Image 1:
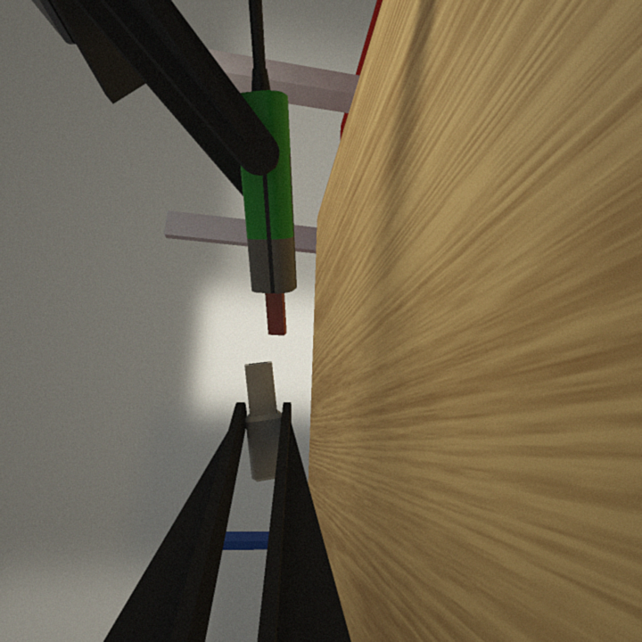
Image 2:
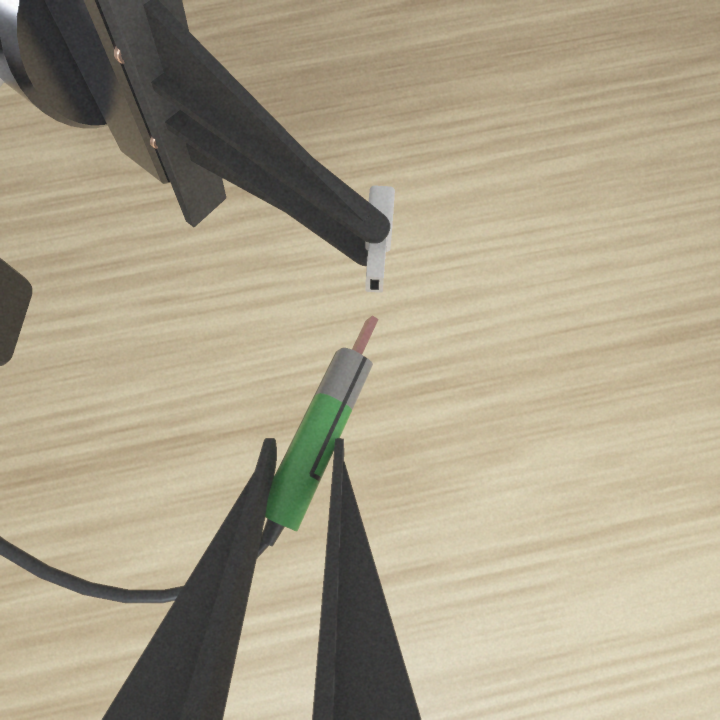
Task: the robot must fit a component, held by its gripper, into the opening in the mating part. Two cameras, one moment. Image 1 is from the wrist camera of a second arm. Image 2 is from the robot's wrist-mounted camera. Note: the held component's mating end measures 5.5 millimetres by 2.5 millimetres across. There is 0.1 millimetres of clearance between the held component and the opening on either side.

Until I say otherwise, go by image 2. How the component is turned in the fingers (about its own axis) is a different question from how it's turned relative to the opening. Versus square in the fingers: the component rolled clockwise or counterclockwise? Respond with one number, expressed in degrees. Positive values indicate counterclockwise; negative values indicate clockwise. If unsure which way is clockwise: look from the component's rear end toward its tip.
-24

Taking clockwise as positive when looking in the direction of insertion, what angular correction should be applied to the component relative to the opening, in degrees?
-24°

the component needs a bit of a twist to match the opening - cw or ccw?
ccw

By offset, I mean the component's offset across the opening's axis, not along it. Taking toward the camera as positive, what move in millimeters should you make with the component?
7 mm

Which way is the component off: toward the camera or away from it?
Away from the camera, 7 mm.

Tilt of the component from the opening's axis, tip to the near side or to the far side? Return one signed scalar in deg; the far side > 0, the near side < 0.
-1

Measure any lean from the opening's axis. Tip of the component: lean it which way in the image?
Left

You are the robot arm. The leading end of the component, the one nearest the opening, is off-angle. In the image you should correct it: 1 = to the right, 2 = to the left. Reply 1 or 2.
2

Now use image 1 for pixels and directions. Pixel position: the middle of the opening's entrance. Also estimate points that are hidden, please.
[258, 363]

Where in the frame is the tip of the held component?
[277, 334]

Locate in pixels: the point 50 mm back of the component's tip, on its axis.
[266, 165]

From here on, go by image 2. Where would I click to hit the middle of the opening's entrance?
[374, 284]

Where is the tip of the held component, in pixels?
[372, 319]

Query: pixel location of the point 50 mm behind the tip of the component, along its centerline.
[303, 464]

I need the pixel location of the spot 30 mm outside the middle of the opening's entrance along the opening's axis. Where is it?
[366, 373]

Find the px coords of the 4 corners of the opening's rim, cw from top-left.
[370, 279], [378, 279], [378, 290], [370, 289]

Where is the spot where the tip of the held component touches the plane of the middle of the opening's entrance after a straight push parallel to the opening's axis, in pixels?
[374, 296]

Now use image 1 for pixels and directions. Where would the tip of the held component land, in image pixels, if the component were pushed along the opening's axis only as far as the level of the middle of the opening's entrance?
[280, 360]

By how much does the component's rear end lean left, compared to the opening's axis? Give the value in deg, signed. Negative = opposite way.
-1
